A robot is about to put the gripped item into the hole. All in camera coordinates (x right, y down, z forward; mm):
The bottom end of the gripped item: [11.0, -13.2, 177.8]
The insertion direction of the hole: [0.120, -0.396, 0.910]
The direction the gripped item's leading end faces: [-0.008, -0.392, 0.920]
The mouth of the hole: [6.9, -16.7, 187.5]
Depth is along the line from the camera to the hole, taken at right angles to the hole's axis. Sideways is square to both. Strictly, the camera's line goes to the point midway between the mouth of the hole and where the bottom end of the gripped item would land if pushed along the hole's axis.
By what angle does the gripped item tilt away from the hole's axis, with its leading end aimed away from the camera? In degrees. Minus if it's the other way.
2
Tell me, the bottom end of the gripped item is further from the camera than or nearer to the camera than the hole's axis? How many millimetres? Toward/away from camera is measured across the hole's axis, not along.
nearer, 1.7 mm
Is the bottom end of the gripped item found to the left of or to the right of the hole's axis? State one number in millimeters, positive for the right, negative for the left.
5.0
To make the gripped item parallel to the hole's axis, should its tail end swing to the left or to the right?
left
